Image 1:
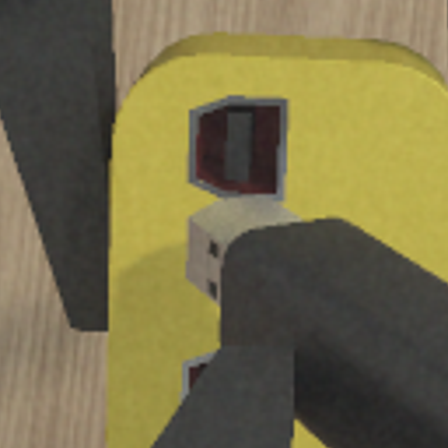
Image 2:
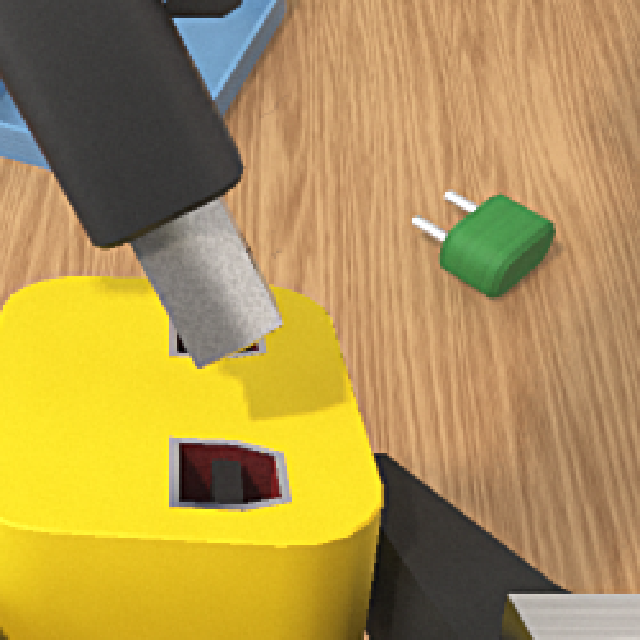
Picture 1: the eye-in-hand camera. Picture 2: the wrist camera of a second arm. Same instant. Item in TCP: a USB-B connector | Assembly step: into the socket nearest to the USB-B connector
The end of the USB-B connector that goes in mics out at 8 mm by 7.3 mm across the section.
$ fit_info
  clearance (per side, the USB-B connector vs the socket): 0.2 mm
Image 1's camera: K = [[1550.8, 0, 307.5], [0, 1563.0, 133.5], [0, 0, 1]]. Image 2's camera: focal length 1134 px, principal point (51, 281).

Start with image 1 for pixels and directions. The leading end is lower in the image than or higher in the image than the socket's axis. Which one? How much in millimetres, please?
lower, 6.4 mm
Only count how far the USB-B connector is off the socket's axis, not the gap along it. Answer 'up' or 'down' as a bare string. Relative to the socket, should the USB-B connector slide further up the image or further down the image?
up
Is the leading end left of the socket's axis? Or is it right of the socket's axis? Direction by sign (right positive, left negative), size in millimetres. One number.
-0.8
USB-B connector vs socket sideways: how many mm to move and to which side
0.8 mm, right
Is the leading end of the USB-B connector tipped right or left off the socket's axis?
left
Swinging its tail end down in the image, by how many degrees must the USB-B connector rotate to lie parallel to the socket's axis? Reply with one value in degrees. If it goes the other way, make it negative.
-5
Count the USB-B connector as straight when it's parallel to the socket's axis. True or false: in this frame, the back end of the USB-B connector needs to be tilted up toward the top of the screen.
True
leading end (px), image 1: (223, 241)
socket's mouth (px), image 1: (237, 148)
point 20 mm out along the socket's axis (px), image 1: (224, 199)
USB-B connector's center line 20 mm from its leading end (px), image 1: (336, 325)
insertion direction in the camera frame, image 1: [0.01, -0.19, 0.98]
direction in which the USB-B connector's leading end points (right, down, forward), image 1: [-0.48, -0.26, 0.84]
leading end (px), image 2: (238, 332)
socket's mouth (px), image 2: (228, 473)
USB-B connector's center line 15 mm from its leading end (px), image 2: (152, 168)
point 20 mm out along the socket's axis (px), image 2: (245, 233)
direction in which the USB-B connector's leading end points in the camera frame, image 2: [0.48, 0.84, 0.24]
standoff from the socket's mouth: 9.1 mm
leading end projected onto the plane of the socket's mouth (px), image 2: (231, 431)
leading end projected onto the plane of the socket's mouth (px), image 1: (229, 216)
